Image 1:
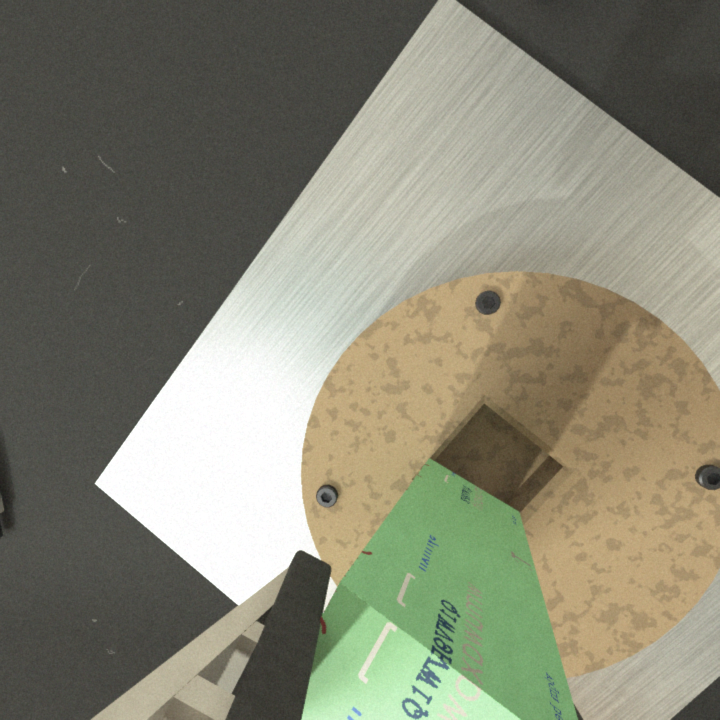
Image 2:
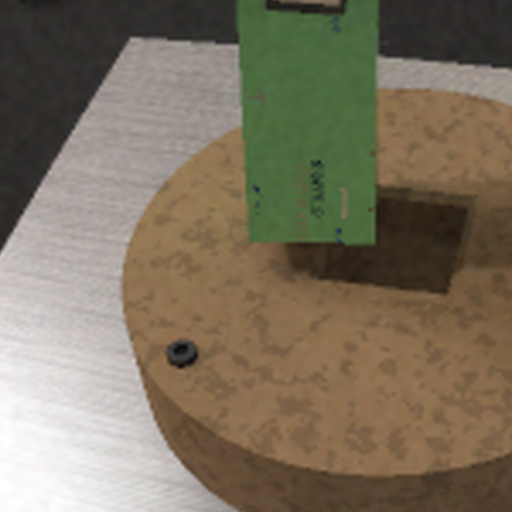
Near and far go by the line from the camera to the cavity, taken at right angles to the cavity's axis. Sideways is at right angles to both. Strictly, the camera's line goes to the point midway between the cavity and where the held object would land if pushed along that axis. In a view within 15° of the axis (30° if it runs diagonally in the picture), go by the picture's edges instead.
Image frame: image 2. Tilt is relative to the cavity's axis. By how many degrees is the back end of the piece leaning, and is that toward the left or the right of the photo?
4°, toward the right.
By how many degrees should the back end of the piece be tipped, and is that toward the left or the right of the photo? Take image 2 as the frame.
4°, toward the left.
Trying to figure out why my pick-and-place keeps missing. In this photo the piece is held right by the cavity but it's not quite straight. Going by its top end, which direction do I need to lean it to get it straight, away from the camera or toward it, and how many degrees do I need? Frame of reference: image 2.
Toward the camera, 13°
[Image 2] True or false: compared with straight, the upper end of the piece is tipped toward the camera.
False
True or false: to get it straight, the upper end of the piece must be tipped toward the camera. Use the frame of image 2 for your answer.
True
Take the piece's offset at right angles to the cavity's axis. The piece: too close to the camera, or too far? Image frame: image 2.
Too far
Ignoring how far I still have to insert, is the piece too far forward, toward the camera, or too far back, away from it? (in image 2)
It's too far back.
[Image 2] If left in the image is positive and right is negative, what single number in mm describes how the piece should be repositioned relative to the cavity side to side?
-17.0 mm
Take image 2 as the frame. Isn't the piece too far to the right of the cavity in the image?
No
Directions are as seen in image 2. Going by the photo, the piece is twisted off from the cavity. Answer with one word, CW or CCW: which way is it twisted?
CCW
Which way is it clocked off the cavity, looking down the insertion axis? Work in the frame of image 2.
Counterclockwise
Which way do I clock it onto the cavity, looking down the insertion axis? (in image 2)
Clockwise
